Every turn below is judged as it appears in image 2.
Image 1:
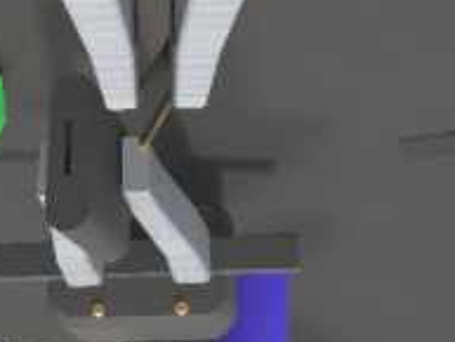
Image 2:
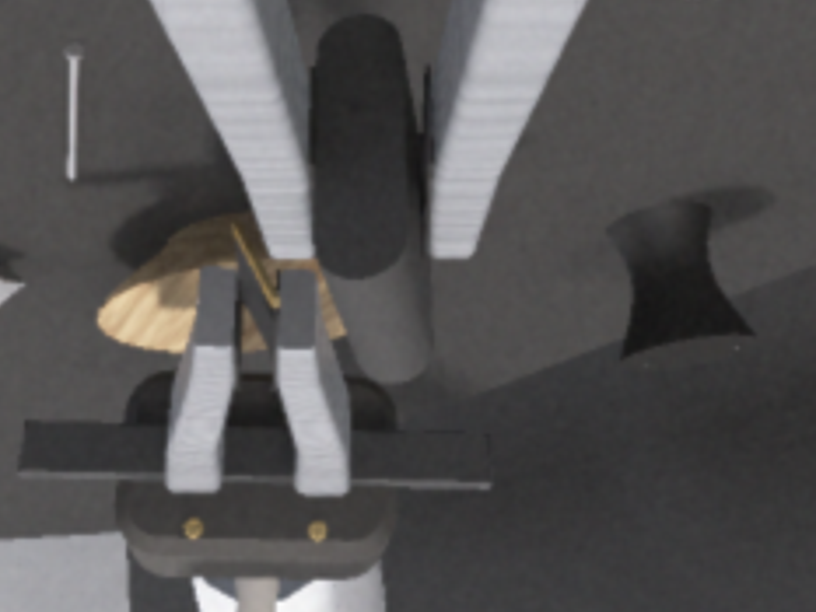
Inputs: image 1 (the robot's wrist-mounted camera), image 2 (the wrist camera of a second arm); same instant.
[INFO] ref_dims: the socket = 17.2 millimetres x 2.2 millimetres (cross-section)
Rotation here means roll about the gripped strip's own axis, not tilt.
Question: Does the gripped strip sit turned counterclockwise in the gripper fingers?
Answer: yes
